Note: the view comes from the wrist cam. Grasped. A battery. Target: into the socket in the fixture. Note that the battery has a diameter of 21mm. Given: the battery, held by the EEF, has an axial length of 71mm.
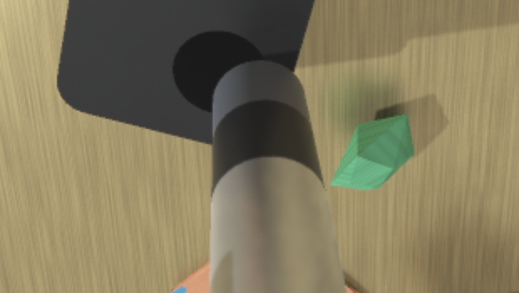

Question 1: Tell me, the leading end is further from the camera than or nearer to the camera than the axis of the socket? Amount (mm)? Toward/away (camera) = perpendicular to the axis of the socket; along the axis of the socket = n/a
4 mm further
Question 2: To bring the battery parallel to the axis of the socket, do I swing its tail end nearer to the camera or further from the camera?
Further
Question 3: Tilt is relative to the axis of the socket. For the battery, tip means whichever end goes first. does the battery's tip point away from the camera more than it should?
yes
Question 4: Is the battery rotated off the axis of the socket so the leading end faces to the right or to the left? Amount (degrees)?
7° left
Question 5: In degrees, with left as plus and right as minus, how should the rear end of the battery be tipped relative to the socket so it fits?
+7°
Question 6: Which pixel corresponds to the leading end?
(259, 100)
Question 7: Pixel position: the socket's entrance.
(219, 73)
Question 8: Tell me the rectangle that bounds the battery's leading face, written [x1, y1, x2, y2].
[213, 59, 304, 139]
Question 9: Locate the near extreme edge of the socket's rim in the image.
(226, 31)
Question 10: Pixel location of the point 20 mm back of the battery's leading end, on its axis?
(264, 160)
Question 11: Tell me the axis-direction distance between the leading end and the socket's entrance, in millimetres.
1
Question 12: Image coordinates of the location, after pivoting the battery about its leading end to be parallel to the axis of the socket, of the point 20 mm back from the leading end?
(252, 162)
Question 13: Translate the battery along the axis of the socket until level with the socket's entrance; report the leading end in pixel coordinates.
(259, 96)
